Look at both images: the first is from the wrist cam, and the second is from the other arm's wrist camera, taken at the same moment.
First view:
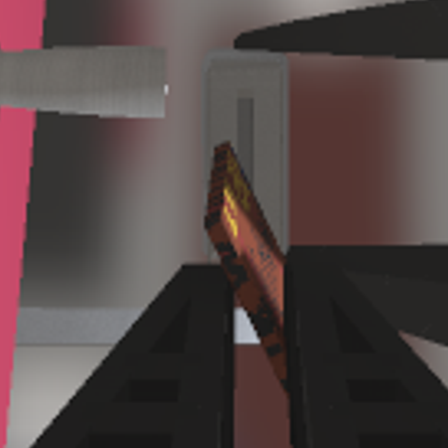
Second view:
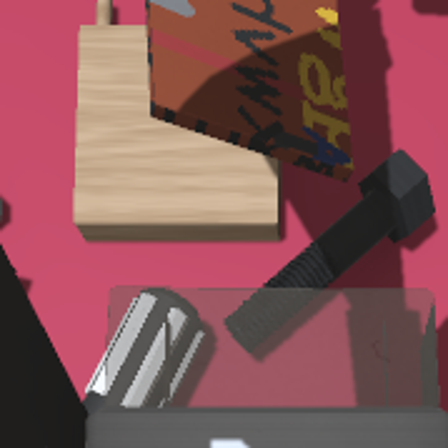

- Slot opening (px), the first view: (245, 173)
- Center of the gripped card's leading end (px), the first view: (258, 219)
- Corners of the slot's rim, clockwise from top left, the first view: (236, 97), (253, 97), (253, 248), (236, 248)
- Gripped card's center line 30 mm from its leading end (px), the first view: (262, 316)
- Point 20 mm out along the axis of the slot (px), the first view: (244, 204)
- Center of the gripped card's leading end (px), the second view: (258, 146)
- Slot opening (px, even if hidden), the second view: (277, 320)
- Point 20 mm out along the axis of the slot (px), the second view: (276, 167)
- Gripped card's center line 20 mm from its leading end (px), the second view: (247, 3)
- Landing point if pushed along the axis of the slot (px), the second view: (258, 310)
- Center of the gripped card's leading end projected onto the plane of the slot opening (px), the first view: (256, 185)

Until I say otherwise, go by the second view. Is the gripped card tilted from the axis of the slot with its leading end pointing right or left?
Right

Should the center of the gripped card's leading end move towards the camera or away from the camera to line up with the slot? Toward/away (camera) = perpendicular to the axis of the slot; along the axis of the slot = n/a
Away

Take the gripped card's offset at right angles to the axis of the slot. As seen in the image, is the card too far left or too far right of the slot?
Too far left

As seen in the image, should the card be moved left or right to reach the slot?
Right

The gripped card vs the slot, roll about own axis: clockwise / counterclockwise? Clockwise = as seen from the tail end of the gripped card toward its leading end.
Counterclockwise

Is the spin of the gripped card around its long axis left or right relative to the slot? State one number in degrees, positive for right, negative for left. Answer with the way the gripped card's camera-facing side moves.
24.7

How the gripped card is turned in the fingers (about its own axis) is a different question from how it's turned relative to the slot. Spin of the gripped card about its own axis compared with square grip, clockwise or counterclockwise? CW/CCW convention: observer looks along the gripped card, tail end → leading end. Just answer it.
Counterclockwise
